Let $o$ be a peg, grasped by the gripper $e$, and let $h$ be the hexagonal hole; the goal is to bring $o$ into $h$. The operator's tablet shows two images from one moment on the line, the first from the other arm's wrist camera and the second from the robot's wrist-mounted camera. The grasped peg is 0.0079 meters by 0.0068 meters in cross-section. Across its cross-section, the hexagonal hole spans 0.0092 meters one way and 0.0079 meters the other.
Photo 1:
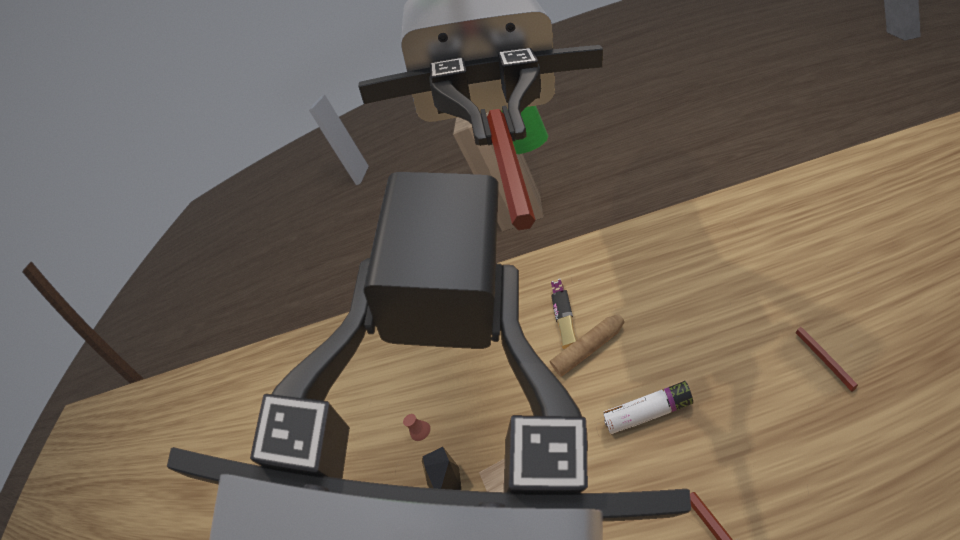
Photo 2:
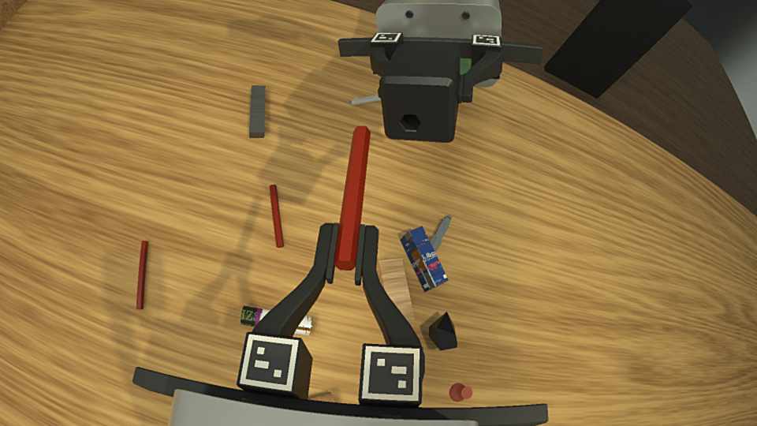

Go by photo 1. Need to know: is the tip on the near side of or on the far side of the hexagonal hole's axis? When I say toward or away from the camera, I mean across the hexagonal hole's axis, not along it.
far side

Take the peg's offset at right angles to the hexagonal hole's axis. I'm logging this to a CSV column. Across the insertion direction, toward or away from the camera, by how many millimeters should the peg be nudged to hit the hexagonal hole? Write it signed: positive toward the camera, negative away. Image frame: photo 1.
4.2

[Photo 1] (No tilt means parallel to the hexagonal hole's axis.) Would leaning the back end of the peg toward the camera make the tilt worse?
No

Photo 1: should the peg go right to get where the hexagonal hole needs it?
no

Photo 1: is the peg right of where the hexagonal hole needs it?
yes

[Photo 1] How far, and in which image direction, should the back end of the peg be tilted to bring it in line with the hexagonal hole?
9° to the right

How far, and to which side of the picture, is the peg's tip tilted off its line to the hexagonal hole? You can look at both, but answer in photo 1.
9° to the right
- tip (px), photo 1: (523, 222)
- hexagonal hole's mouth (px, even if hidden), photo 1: (456, 216)
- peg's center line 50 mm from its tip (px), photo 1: (501, 138)
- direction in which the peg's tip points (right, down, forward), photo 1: [0.11, 0.74, -0.66]
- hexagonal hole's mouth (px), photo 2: (410, 123)
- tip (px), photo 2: (362, 131)
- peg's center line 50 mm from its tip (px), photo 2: (350, 222)
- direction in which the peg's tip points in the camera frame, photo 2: [0.06, -0.80, 0.60]
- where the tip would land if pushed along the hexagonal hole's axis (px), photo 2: (363, 128)
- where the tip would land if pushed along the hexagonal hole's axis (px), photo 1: (523, 228)

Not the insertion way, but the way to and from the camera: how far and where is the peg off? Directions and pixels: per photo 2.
12.4 mm too far from the camera

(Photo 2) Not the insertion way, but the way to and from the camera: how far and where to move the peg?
12.4 mm closer to the camera
